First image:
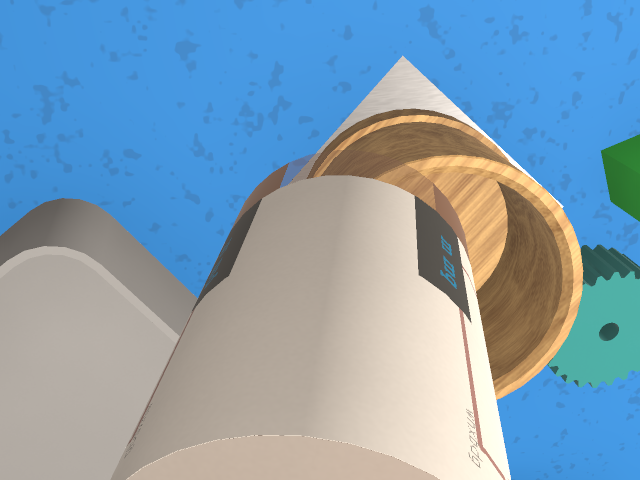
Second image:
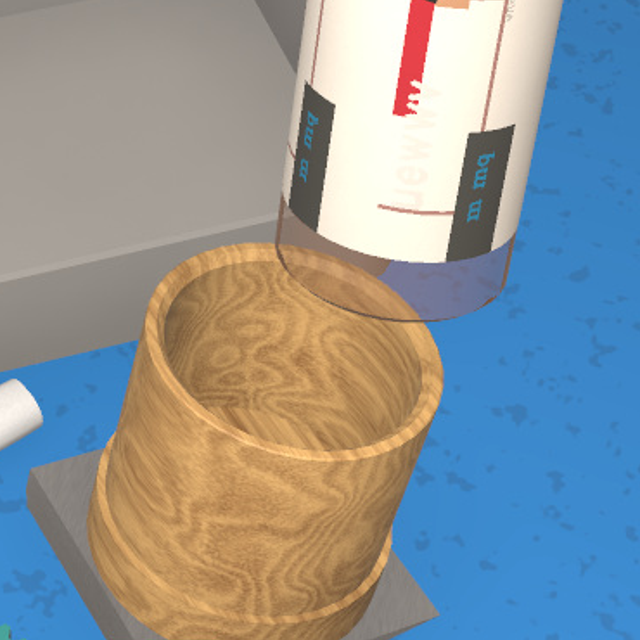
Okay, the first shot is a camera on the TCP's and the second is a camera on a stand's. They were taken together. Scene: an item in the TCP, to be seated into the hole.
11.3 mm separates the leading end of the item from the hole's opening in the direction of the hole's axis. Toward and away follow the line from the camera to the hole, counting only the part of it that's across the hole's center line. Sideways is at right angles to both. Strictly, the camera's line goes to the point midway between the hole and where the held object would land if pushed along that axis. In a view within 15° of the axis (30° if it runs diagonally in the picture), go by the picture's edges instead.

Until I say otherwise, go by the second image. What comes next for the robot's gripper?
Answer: Swing the item's tail end 8° right and 8° to the near side, pivoting on its leading end. Move the item 14.1 mm left and 24.4 mm to the near side. Then push it straight in.
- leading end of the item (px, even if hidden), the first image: [347, 258]
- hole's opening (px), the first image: [446, 291]
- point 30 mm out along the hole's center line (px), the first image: [474, 344]
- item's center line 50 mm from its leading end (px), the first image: [328, 398]
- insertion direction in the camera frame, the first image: [-0.02, -0.30, 0.95]
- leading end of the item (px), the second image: [389, 262]
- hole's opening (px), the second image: [295, 344]
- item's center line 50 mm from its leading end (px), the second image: [422, 66]
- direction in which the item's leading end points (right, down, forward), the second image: [-0.07, 0.87, 0.48]
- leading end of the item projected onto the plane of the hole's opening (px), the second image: [377, 298]
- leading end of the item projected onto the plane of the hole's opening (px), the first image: [344, 243]
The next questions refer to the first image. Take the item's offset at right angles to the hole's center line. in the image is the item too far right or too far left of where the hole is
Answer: too far left
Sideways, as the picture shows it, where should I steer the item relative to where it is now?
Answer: Further right
